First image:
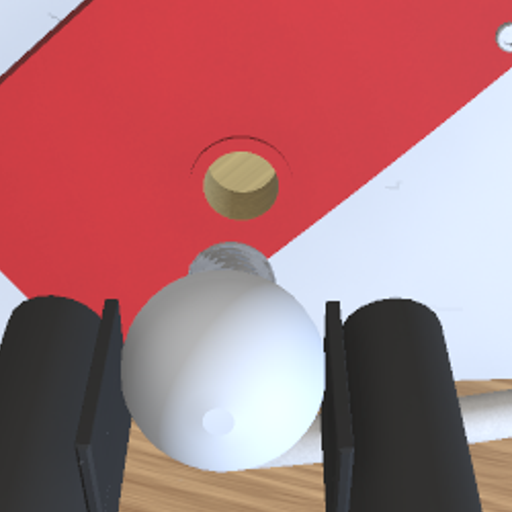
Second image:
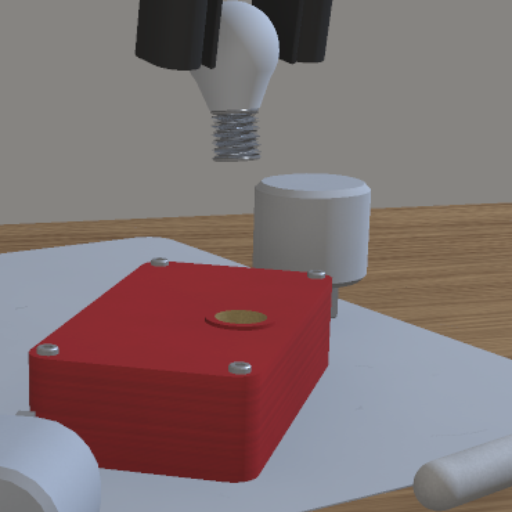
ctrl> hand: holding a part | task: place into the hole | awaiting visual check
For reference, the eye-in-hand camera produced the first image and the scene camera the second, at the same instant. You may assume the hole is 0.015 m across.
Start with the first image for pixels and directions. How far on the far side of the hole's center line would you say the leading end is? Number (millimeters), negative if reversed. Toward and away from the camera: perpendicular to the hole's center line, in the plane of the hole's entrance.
-3.3
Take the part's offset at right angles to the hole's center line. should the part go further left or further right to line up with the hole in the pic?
further right
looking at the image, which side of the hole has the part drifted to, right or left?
left
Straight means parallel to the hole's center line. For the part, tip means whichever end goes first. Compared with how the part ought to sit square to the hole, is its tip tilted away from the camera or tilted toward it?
Away from the camera
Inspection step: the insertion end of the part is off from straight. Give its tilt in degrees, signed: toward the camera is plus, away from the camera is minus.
-7°
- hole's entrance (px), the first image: (241, 186)
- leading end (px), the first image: (231, 281)
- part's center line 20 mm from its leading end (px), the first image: (226, 336)
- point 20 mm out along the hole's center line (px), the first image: (238, 230)
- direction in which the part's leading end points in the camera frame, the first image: [0.00, -0.15, 0.99]
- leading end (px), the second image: (236, 159)
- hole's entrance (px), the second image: (240, 316)
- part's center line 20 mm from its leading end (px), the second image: (233, 86)
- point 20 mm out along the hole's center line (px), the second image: (242, 248)
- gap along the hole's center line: 44.6 mm
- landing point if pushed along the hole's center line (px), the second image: (232, 314)
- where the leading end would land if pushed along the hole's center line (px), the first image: (238, 171)
